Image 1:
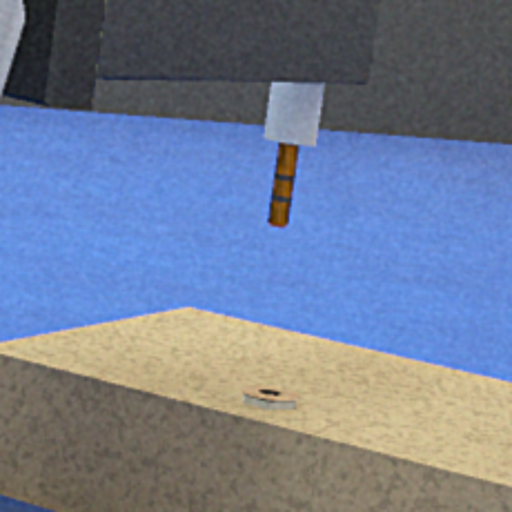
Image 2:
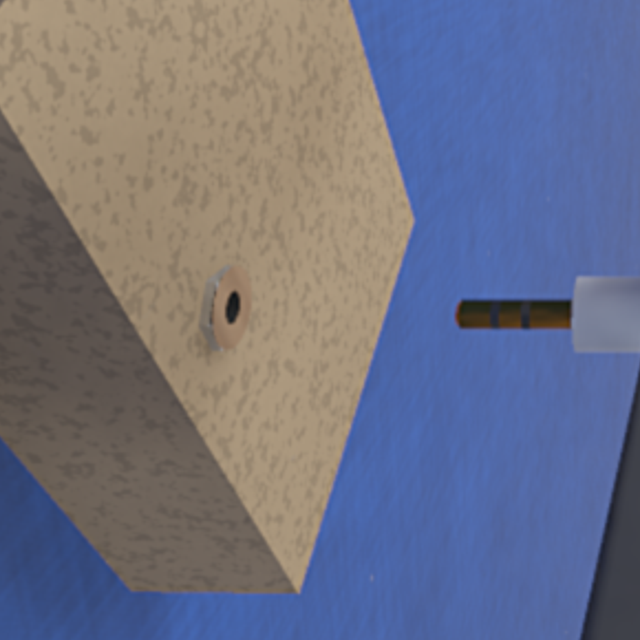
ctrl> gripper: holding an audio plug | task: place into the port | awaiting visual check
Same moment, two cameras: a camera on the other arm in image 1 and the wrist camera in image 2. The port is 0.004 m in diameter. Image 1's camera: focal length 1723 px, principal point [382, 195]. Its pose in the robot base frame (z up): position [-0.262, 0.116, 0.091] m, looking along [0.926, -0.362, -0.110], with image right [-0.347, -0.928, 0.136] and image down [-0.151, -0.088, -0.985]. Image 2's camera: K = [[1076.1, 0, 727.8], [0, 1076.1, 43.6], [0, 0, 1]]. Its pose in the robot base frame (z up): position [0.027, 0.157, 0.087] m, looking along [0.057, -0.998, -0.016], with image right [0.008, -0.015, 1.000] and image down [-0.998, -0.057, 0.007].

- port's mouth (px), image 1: [270, 392]
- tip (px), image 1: [277, 226]
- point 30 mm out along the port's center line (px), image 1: [293, 213]
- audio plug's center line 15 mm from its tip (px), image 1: [290, 135]
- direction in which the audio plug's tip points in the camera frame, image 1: [-0.15, 0.98, 0.10]
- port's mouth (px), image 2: [232, 307]
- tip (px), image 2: [457, 314]
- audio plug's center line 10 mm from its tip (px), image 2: [543, 314]
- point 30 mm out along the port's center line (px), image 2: [482, 310]
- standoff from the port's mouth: 27.7 mm
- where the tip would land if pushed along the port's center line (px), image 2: [222, 311]
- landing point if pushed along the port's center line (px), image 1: [255, 392]

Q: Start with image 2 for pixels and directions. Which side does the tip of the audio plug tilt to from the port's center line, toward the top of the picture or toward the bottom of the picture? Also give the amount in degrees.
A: 1° down

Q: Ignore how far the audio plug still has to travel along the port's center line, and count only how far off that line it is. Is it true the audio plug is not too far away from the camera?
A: Yes

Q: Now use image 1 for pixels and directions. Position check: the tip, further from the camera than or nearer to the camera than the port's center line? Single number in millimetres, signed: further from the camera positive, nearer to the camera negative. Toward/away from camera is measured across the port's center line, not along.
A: -0.8

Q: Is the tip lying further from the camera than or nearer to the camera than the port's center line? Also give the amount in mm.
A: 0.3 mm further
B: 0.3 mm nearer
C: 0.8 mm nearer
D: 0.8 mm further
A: C
